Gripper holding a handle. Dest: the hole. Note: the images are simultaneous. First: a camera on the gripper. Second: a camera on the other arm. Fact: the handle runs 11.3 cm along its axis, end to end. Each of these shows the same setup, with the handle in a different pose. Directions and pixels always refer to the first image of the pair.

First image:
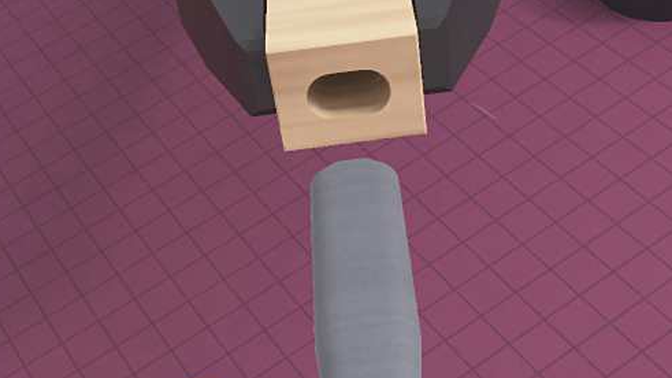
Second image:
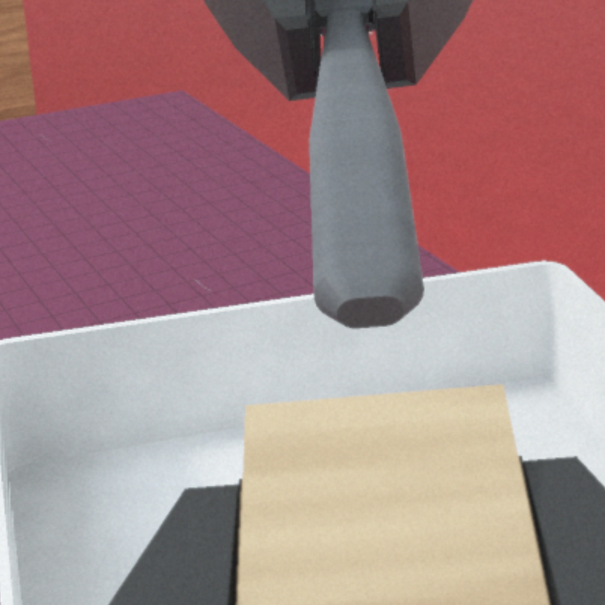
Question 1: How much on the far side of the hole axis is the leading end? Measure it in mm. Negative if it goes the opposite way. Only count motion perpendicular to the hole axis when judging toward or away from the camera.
0
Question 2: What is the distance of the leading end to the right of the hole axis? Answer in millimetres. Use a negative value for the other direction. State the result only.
0
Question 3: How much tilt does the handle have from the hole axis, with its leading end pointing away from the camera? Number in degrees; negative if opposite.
-0.1
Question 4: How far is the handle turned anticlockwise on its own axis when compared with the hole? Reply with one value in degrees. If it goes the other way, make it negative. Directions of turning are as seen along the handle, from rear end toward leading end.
0.0
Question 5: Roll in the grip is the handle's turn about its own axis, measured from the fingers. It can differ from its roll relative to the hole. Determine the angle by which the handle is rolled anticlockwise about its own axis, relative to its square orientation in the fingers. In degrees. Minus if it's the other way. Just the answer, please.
3.0
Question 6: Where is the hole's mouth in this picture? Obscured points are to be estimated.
x=348, y=94
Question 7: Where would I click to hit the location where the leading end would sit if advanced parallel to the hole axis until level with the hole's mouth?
x=346, y=95

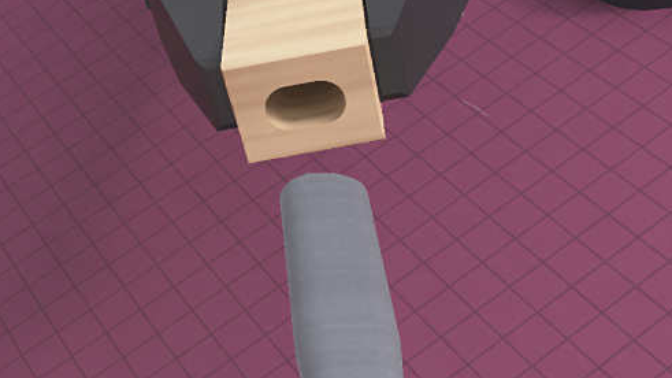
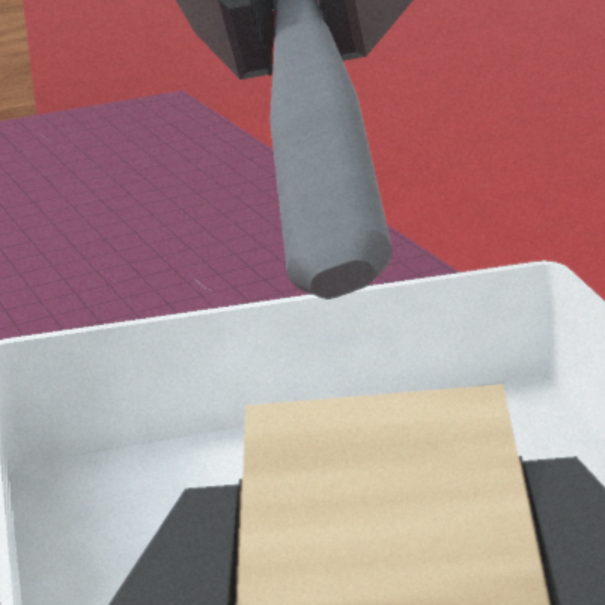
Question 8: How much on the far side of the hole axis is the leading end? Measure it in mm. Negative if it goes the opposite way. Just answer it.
-2
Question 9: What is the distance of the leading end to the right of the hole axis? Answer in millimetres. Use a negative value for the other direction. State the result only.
3
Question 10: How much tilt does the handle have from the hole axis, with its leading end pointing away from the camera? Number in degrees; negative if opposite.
1.9
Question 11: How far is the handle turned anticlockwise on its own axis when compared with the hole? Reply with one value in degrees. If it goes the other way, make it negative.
-15.8
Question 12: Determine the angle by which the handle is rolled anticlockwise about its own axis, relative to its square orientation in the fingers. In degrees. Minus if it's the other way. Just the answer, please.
-9.2
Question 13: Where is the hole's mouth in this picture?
x=305, y=105
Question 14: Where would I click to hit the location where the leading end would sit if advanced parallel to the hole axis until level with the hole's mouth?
x=318, y=94

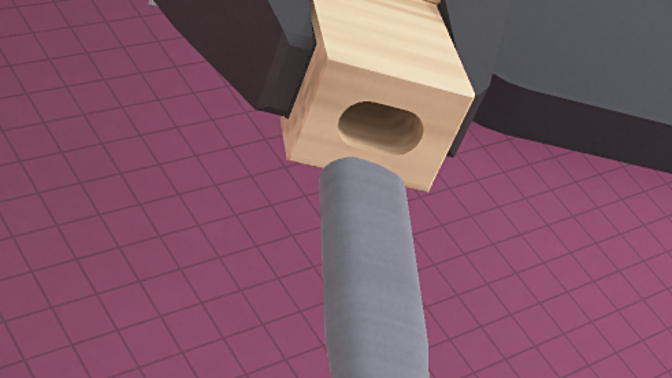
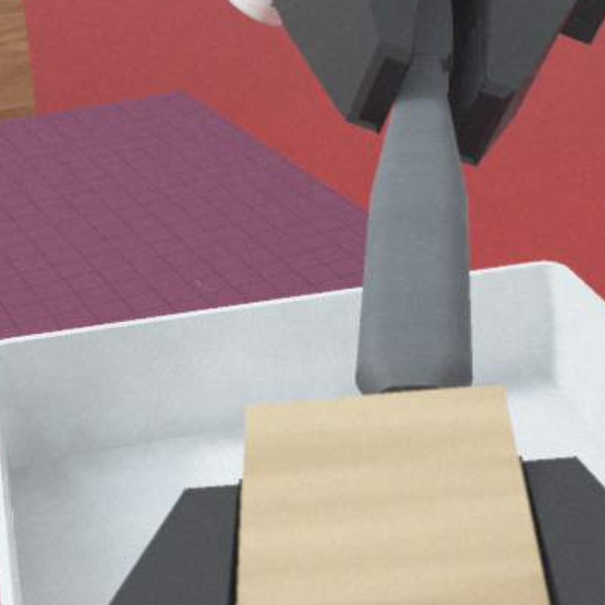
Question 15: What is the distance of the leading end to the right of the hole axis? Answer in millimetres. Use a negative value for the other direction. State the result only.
-5
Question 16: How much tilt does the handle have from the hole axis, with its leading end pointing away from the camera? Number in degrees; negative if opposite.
3.0
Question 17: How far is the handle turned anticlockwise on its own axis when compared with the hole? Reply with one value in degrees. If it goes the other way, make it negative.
-1.8
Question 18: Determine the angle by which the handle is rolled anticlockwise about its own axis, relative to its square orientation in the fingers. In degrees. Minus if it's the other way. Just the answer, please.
-26.0
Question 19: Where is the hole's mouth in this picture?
x=380, y=129
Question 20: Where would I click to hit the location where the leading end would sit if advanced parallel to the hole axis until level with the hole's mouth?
x=351, y=134
